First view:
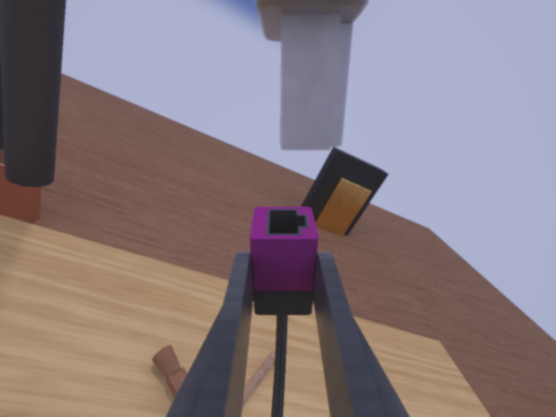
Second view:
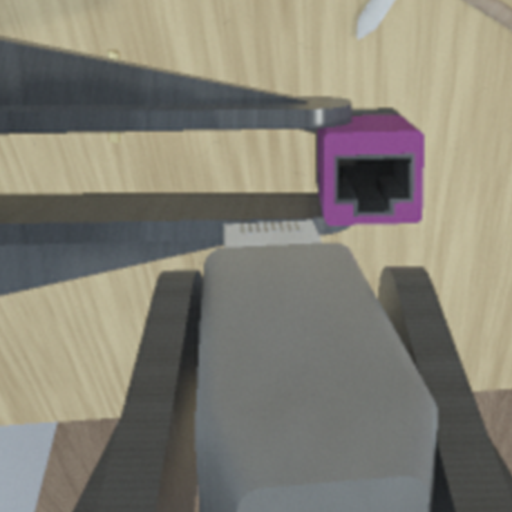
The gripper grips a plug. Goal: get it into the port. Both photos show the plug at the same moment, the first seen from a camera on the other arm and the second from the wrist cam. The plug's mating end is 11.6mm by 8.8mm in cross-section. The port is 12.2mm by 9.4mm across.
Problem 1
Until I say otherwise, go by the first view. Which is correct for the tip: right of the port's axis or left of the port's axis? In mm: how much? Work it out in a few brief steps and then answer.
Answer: Tip at (302,144), port at (283,220)
Gap along the axis ≈ 23.5 mm
Pushed straight in, it lands at (296,265)
Its miss has a component of 14.2 px right
Scale that way ≈ 4.41 px/mm
Offset = 14.2 / 4.41 = 3.2 mm
Answer: Right, 3.2 mm
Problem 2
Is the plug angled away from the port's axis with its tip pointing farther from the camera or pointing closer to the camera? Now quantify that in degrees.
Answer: Closer, 5°
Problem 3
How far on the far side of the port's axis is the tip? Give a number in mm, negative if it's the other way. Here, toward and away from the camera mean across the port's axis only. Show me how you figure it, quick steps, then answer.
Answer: The first view: tip at (302,144), port at (283,220)
The second view: tip at (268,245), port at (374,179)
Let g be the gap along the axis, d the offset away from the first view's camera, and s the offset to the right in the first view
s ≈ 3.2 mm
In the first view it looks 11.8 mm out along the axis: 0.87 g + 0.49 d - 0.01 s = 11.8
In the second view it looks -16.5 mm across the axis (right is positive): 0.84 d - 0.54 s = -16.5
Solving: g = 23.5 mm, d = -17.6 mm
Answer: -17.6
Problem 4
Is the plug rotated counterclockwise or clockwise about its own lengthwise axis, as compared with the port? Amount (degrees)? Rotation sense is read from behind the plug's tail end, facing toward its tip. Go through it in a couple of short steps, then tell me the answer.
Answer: Across its tip, its midline runs from (273,144) to (330,144)
Matched to the port, that would run from (273,144) to (330,144)
So it's rolled about 0°
Answer: 0°
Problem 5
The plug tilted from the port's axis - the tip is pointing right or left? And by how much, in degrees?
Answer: 0°
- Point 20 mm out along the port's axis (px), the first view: (284,142)
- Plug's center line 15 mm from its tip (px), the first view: (306,27)
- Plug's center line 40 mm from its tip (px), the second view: (312,443)
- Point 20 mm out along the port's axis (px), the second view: (396,217)
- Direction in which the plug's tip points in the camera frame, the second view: [-0.10, -0.22, 0.97]
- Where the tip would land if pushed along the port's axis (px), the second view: (269,194)
